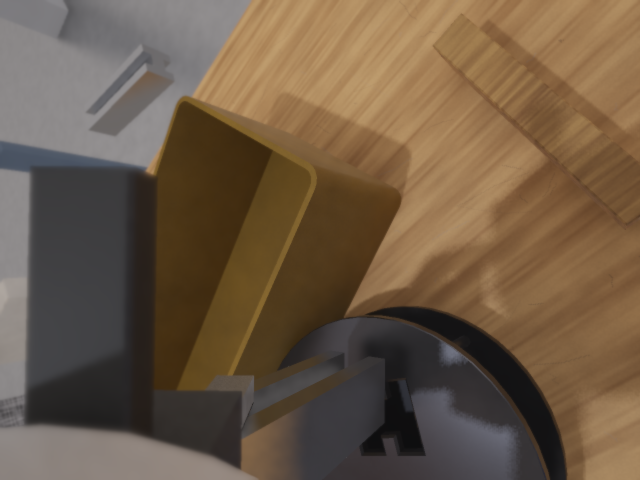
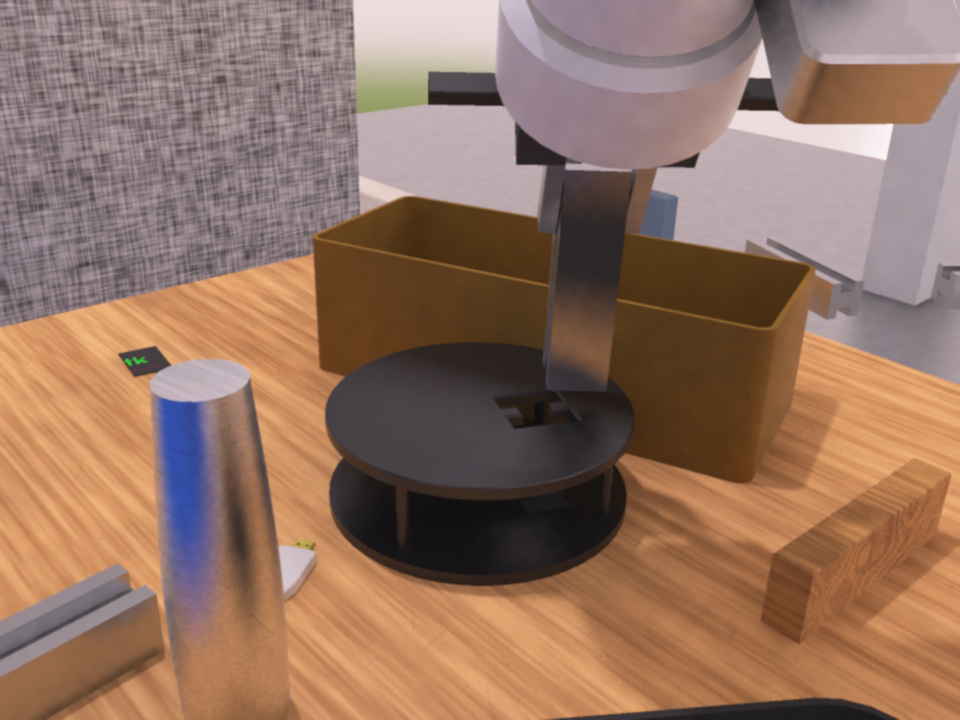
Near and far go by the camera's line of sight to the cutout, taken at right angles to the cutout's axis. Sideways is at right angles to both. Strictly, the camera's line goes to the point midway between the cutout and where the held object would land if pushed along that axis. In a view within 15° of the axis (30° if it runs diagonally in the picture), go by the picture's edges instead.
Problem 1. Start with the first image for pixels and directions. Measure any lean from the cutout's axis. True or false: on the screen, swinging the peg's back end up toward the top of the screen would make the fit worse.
False
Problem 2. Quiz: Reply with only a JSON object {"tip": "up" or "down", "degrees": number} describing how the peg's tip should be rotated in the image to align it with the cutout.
{"tip": "down", "degrees": 2.2}
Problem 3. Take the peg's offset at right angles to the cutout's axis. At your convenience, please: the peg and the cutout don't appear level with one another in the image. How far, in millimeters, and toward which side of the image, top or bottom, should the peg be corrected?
Toward the bottom, 16 mm
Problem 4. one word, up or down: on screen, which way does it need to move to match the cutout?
down
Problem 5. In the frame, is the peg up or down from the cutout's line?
It's up from the line in the frame.
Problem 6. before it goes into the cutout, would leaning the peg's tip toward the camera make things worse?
no
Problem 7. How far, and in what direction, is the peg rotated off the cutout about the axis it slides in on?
16.4 degrees clockwise
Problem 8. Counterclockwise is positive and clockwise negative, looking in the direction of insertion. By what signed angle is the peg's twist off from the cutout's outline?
-16.4°
